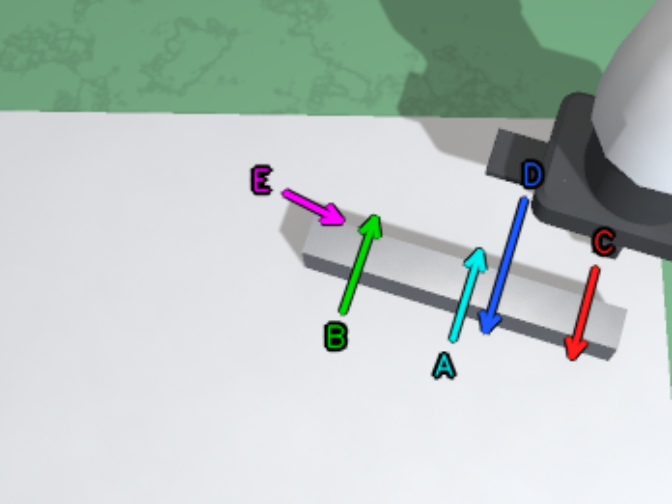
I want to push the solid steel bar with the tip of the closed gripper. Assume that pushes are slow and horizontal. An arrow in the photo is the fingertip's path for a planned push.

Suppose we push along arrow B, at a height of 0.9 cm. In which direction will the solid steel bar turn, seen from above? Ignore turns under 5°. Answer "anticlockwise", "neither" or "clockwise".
clockwise

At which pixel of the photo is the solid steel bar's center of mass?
(461, 287)

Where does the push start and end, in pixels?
From (342, 311) to (374, 218)
